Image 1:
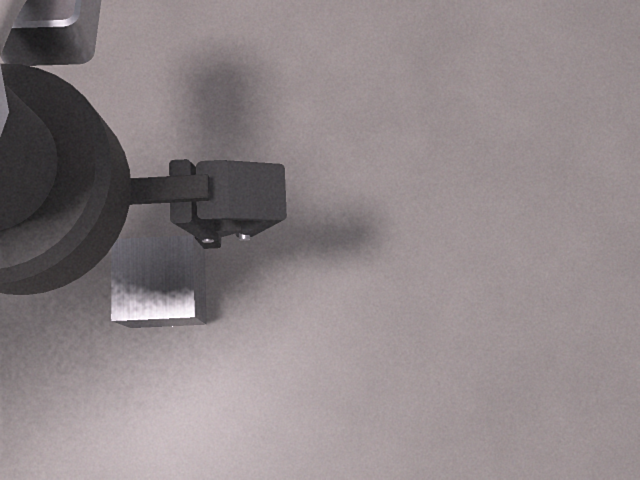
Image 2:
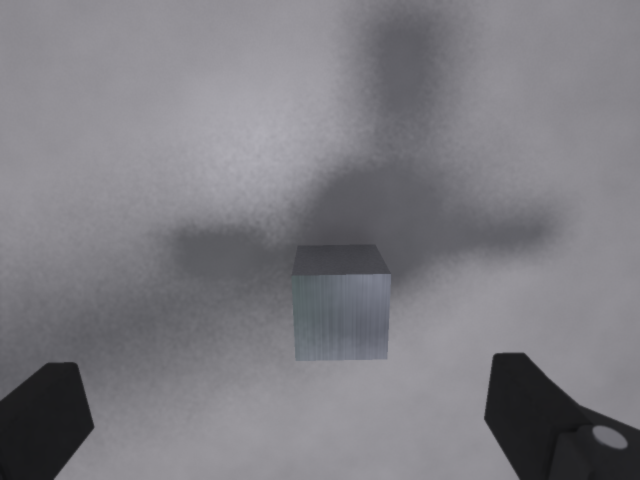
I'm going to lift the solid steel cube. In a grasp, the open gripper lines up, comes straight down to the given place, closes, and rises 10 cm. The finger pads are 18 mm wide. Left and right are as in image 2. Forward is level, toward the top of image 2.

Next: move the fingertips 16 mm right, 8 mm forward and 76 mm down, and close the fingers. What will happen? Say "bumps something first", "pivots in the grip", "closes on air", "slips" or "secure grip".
secure grip
